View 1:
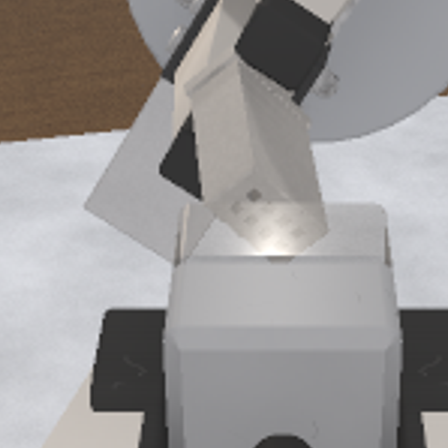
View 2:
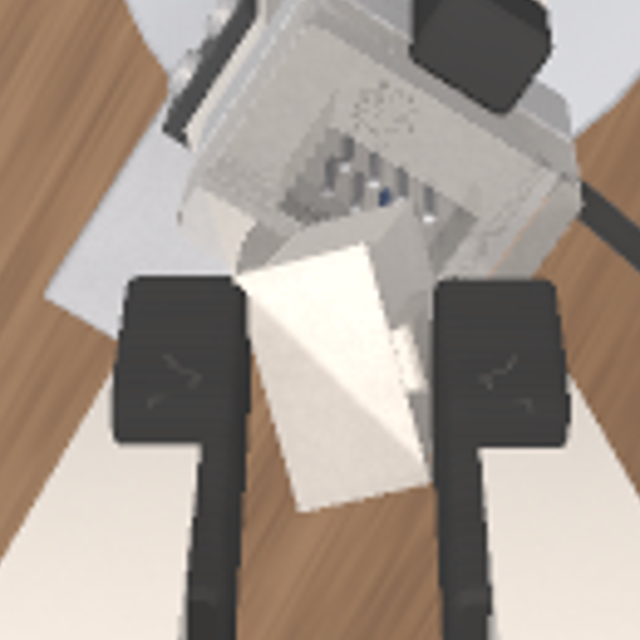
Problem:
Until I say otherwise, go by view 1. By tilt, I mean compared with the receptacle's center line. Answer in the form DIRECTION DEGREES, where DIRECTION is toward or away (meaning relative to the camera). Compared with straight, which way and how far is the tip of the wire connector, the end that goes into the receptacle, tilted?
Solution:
away 11.6
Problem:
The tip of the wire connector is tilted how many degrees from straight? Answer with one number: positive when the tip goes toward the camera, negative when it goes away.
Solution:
-11.6°
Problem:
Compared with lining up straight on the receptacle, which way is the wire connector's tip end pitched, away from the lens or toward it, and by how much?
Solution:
Away from the lens, 11.6°
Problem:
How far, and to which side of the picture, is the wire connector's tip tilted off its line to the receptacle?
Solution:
6.5° to the right
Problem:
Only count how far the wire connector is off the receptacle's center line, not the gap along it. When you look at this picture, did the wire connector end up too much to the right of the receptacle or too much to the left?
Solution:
left
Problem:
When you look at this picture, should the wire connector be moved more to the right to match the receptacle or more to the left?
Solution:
right
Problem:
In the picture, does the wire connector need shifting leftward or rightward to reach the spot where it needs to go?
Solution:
It needs shifting rightward.
